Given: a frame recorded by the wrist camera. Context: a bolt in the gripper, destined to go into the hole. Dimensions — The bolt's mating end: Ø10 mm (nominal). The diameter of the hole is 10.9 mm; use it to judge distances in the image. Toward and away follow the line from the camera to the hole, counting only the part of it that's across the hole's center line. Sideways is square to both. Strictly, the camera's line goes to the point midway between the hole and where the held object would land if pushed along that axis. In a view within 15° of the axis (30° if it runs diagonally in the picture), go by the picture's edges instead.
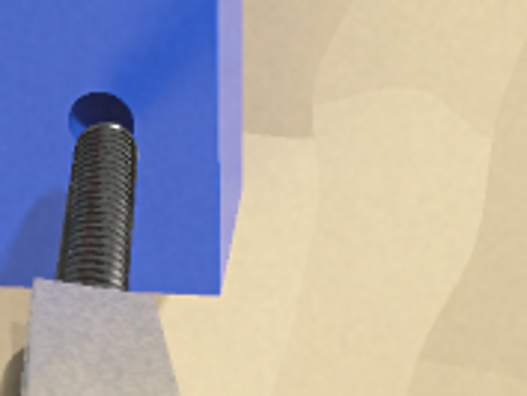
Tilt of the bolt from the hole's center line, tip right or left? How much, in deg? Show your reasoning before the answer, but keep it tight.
Tip at (106,149)
30 mm back along its center line: (93,267)
If it were straight, that would be at (64,250)
The difference has a component of 33.2 px right
At about 7.5 px/mm, that's 33.2 / 7.5 = 4.4 mm
Its back end leans asin(4.4 / 30) = 8° that way, so its tip points left
Final answer: left, 8°

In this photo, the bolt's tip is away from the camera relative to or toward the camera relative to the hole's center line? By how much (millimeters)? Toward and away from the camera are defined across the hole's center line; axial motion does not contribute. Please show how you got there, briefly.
Tip at (106,149), hole at (101,123)
Gap along the axis ≈ 10.7 mm
Pushed straight in, it lands at (118,119)
Its miss has a component of 10.9 px toward the camera
Scale that way ≈ 5.7 px/mm
Offset = 10.9 / 5.7 = 1.9 mm
Final answer: toward, 1.9 mm

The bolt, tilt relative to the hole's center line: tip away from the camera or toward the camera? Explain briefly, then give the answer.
If it were straight, the bolt would be seen about 28° from end-on
It's seen about 31° from end-on
Its back end leans 31 - 28 = 3° away from the camera, so its tip points toward the camera
Final answer: toward

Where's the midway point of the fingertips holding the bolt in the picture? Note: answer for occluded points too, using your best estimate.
(74,371)

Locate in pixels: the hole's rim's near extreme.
(113,94)

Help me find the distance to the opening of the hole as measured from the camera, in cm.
19.5 cm

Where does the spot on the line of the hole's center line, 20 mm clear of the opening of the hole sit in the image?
(75,182)

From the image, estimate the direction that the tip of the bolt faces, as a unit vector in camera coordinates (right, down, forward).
[0.08, -0.68, 0.73]

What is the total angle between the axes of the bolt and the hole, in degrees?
9°
